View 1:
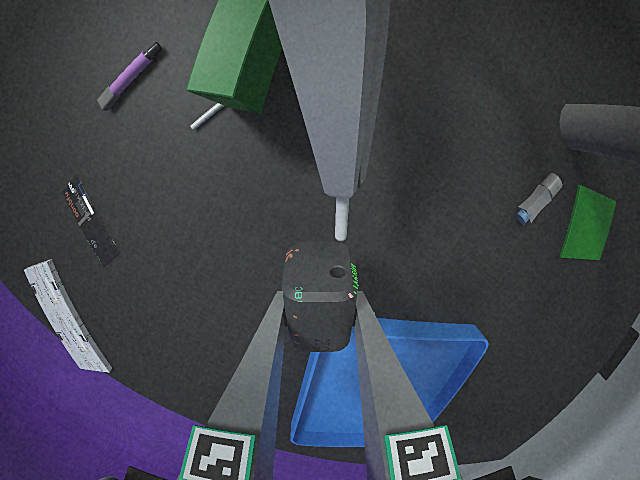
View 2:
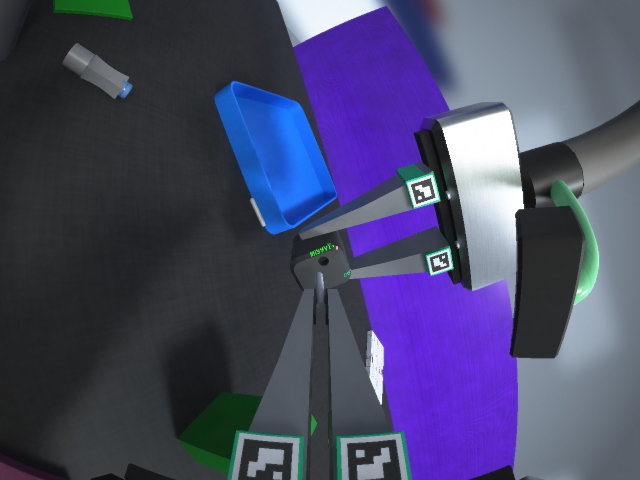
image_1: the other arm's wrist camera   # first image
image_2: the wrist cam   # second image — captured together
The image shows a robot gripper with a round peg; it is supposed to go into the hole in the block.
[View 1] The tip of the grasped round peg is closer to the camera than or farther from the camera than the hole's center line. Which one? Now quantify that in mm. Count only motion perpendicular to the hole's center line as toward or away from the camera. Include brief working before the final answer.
View 1: tip at [340, 240], hole at [337, 271]
View 2: tip at [318, 273], hole at [323, 261]
Let g be the gap along the axis, d the offset away from view 1's camera, and s the offset to the right in view 1
s ≈ 0.3 mm
In view 1 it looks 11.1 mm out along the axis: 0.72 g + 0.7 d = 11.1
In view 2 it looks -3.1 mm across the axis (right is positive): -0.98 d - 0.2 s = -3.1
Solving: g = 12.4 mm, d = 3.1 mm
Final answer: 3.1 mm farther
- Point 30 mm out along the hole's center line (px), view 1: [341, 200]
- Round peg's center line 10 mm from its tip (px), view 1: [341, 216]
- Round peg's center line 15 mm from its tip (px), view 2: [319, 289]
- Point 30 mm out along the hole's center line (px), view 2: [326, 291]
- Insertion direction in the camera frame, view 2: [-0.04, -0.41, 0.91]
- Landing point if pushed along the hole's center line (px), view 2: [317, 262]
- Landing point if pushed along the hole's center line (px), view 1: [338, 265]
